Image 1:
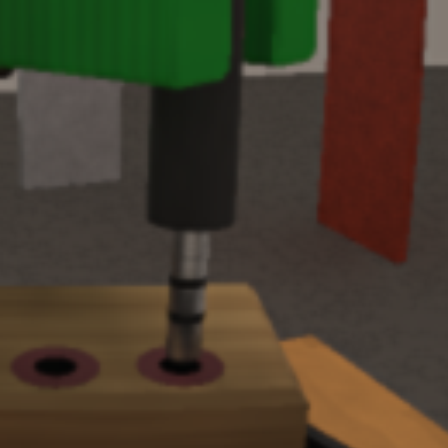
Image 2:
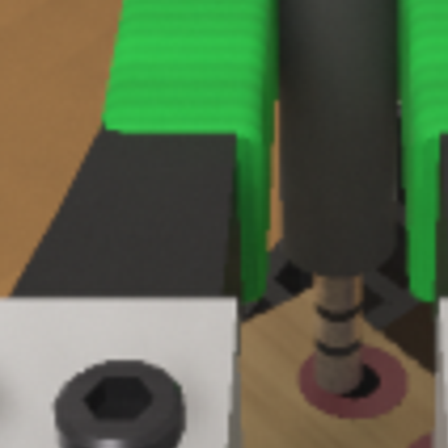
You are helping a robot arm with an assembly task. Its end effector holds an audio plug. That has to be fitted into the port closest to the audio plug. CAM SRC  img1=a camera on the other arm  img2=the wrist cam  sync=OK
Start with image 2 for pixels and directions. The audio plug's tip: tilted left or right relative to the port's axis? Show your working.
Tip at [338, 381]
30 mm back along its center line: [338, 58]
If it were straight, that would be at [356, 52]
The difference has a component of 17.9 px left
At about 14.77 px/mm, that's 17.9 / 14.77 = 1.2 mm
Its tail end leans asin(1.2 / 30) = 2° that way, so its tip points right
So: right

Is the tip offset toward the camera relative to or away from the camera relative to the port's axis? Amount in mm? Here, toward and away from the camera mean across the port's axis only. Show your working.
Image 2: tip at [338, 381], port at [353, 380]
Image 1: tip at [183, 357], port at [180, 365]
Let g be the gap along the axis, d the offset away from image 2's camera, and s the offset to the right in image 2
s ≈ -1.1 mm
In image 2 it looks -0.2 mm out along the axis: 0.74 g + 0.68 d = -0.2
In image 1 it looks 0.8 mm out along the axis: 0.88 g - 0.26 d - 0.39 s = 0.8
Solving: g = 0.3 mm, d = -0.6 mm
So: toward, 0.6 mm

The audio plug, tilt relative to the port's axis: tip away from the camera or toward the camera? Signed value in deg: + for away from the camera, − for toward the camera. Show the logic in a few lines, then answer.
If it were straight, the audio plug would be seen about 47° from end-on
It's seen about 46° from end-on
Its tail end leans 47 - 46 = 1° toward the camera, so its tip points away from the camera
So: 1
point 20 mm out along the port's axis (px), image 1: [191, 163]
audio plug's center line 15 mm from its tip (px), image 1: [191, 208]
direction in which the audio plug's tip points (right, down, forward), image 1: [0.00, 0.98, 0.20]
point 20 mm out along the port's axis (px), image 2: [365, 169]
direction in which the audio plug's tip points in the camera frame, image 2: [0.00, 0.85, 0.52]
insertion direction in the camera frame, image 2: [-0.04, 0.87, 0.50]
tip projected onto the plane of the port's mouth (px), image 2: [337, 384]
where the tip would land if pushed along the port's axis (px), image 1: [183, 359]
